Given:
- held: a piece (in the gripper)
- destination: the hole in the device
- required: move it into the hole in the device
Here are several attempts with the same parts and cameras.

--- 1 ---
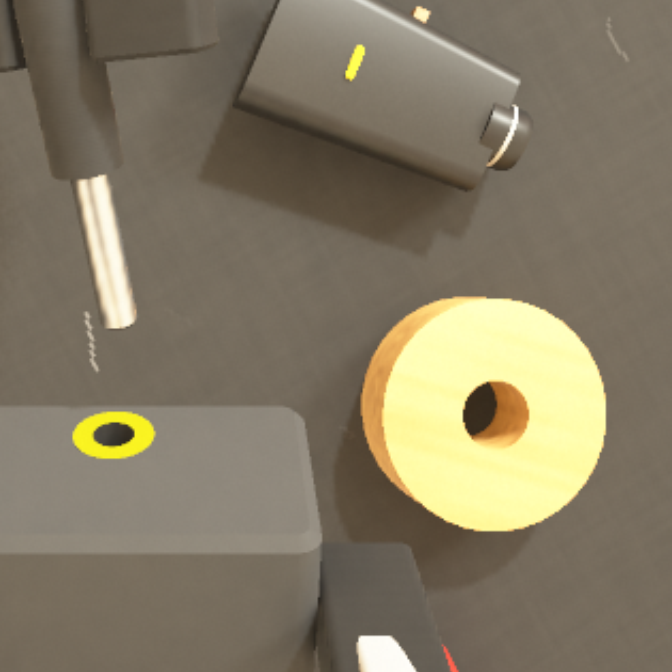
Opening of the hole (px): (113, 434)

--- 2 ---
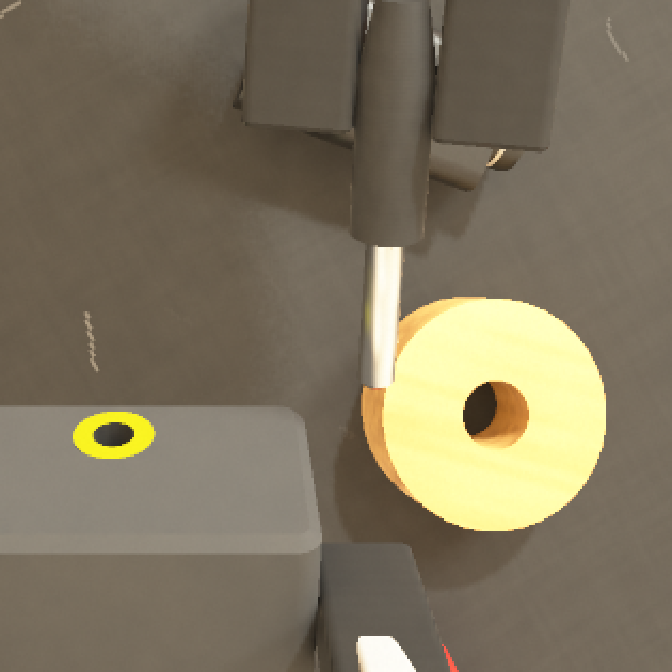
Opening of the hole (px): (113, 434)

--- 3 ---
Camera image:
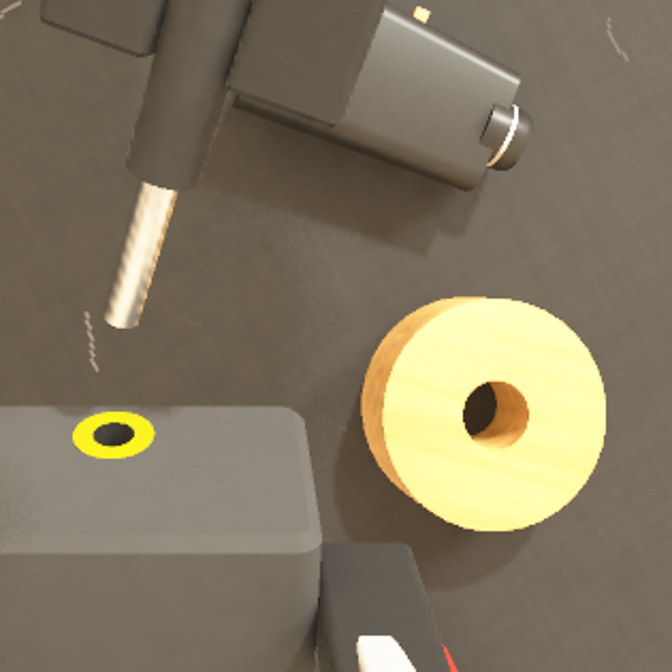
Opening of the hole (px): (113, 434)

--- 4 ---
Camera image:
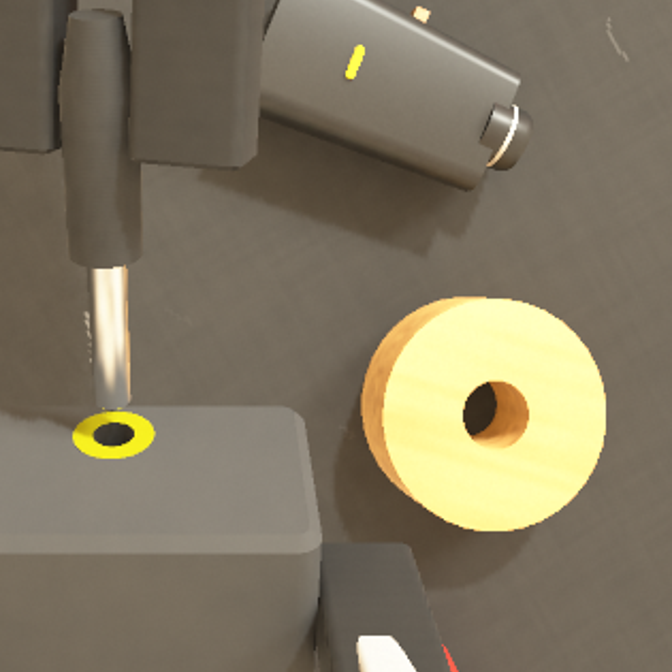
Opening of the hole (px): (113, 434)

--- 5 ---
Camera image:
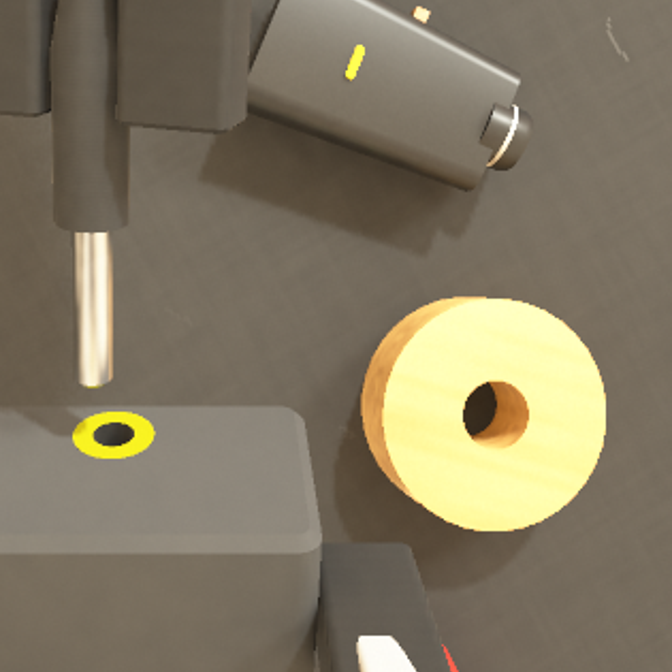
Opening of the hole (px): (113, 434)

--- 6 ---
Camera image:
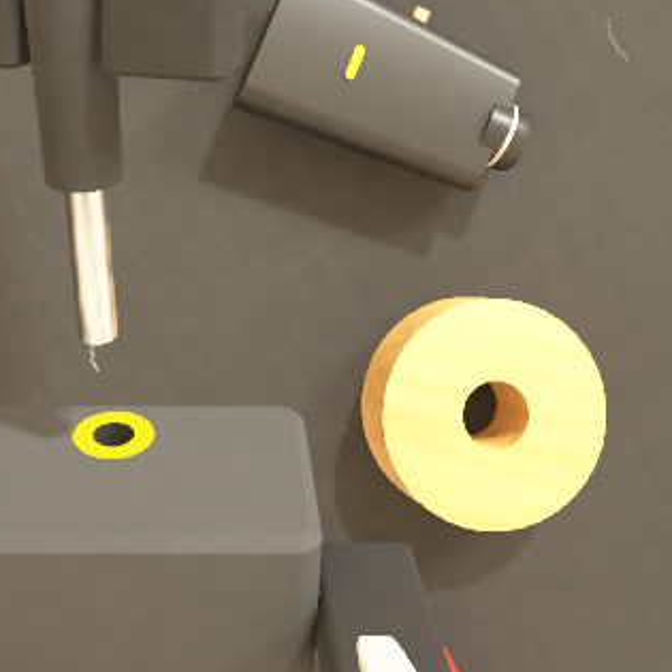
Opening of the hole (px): (113, 434)

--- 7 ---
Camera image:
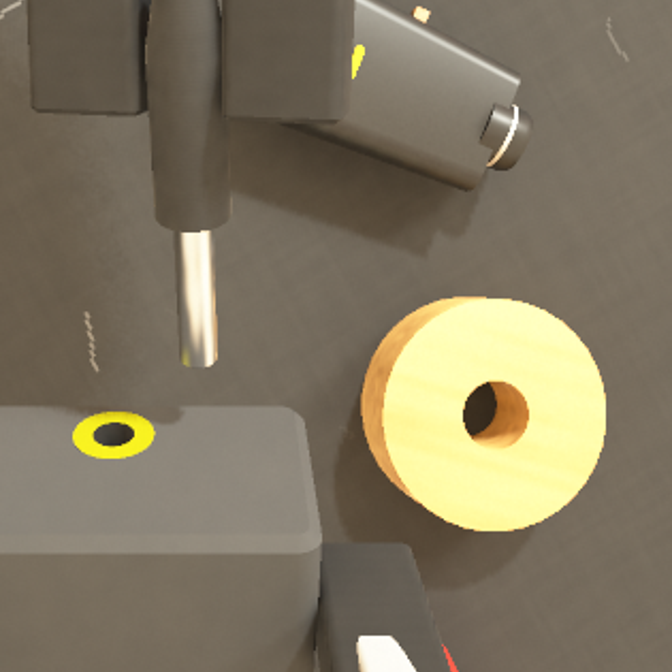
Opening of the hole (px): (113, 434)

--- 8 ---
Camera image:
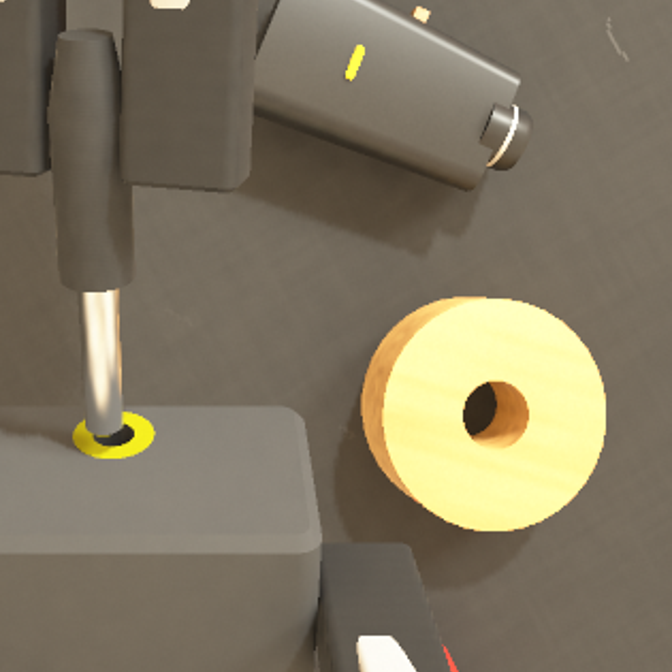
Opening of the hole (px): (113, 434)
